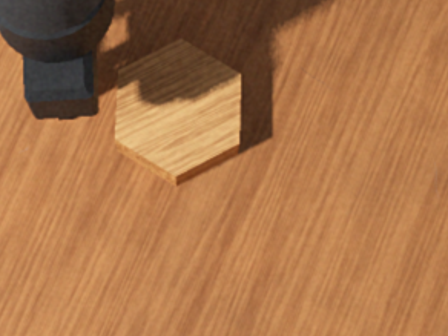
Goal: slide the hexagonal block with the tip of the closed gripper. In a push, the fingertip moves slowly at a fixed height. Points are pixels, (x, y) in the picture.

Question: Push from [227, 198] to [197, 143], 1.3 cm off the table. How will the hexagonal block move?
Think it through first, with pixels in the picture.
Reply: In the picture, it goes mostly up.
The center of mass is at [178, 112].
The push's line passes through the center of mass.
Pushing up, through the center of mass, slides it with almost no turn.
Answer: It slides along with almost no turn.
